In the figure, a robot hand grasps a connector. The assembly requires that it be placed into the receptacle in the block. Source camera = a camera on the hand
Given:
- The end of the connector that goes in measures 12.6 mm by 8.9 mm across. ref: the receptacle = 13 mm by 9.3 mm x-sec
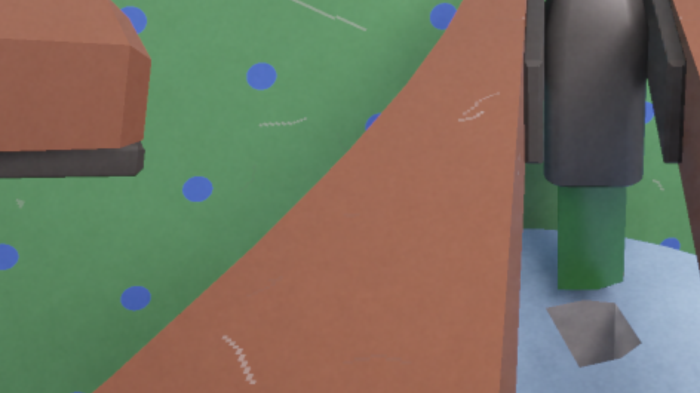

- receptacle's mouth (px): (595, 329)
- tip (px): (589, 264)
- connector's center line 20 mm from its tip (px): (592, 134)
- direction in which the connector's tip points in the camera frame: [0.00, 0.93, 0.36]
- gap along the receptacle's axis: 2.6 mm
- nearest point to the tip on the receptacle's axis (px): (595, 312)
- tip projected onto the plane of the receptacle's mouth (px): (589, 280)
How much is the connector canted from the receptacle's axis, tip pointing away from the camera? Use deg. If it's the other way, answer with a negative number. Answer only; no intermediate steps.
0
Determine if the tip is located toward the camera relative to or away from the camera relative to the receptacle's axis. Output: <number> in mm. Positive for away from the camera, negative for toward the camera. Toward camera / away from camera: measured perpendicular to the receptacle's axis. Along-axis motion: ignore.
11.0
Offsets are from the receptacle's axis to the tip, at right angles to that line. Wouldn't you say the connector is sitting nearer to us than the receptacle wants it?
No
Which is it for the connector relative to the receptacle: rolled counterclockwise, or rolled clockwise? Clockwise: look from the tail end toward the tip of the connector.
clockwise
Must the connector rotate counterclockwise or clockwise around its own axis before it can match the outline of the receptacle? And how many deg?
19° counterclockwise
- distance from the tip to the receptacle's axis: 11.0 mm
